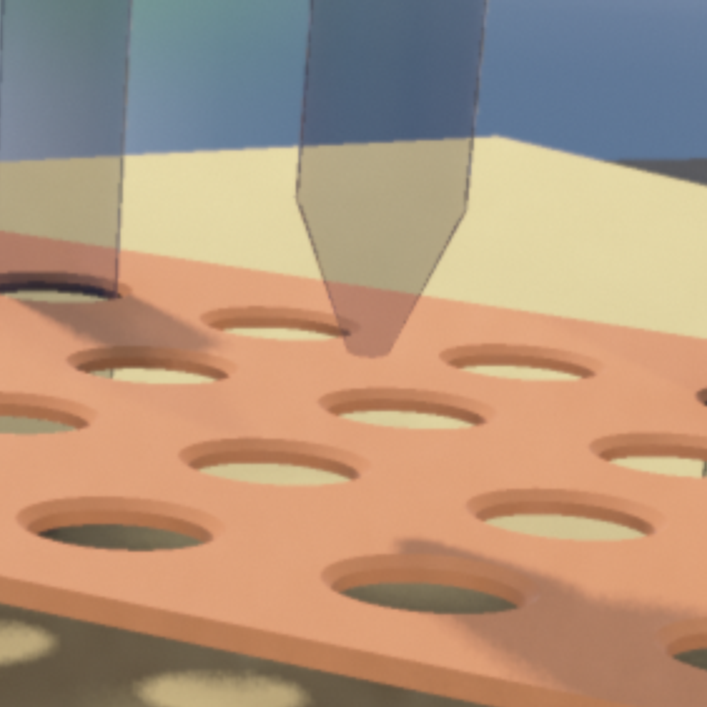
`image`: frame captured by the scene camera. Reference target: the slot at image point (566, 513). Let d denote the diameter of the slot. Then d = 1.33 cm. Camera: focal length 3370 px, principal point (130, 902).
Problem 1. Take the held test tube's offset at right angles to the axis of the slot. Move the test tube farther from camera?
Yes

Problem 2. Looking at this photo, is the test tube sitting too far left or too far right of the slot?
It's sitting too far left.

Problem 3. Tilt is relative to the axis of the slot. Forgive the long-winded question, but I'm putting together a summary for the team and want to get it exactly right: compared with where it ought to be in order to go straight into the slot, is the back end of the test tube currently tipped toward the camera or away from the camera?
Toward

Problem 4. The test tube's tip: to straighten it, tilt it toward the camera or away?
Toward, by 6°.
